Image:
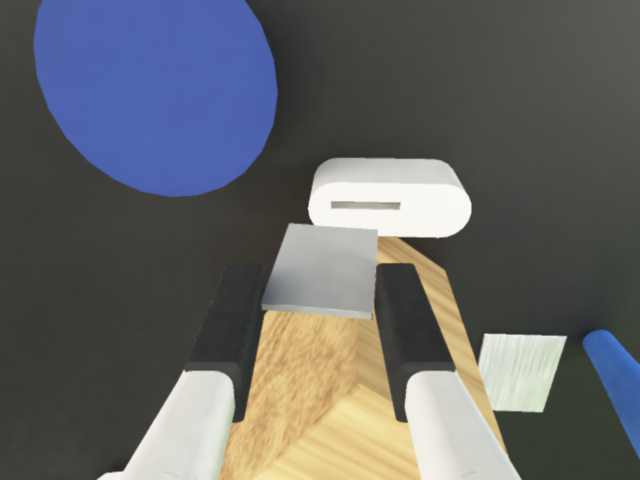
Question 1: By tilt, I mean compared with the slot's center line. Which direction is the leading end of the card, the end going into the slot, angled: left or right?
right

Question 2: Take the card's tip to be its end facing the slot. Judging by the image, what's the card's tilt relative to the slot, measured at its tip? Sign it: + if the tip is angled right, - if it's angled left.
5°

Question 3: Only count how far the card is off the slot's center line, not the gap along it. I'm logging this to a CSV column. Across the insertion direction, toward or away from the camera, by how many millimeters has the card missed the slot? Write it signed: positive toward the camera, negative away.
11.8

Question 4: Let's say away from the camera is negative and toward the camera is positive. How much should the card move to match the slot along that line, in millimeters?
-11.8 mm

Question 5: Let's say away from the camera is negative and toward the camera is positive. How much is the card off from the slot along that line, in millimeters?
+11.8 mm

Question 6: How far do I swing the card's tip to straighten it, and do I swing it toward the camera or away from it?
6°, away from the camera

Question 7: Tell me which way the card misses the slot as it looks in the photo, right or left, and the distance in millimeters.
Left, 9.9 millimeters

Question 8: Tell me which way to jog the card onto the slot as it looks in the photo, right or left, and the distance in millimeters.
Right, 9.9 millimeters
